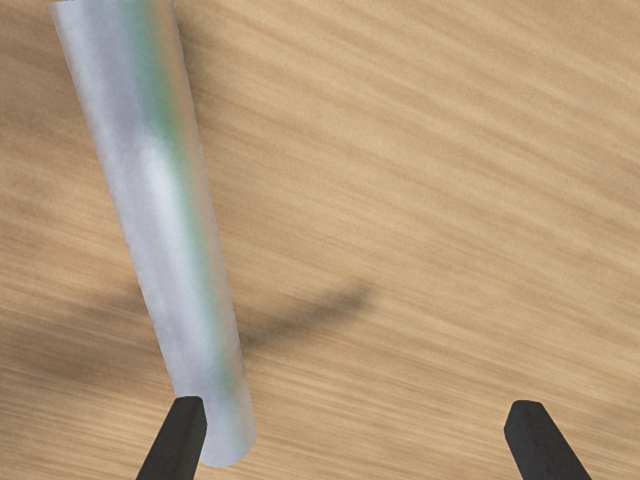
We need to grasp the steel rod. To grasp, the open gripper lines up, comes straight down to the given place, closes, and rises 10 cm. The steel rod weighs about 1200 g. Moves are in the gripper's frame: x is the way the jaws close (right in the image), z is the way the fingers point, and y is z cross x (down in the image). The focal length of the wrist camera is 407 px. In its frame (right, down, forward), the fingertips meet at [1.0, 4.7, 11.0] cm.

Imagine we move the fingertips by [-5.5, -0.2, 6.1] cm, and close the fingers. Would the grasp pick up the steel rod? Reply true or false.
true

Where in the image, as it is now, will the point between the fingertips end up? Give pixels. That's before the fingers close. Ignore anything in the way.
[207, 277]

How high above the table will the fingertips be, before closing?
1.3 cm

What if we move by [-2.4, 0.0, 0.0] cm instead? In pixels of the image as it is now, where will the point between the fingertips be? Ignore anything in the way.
[269, 413]
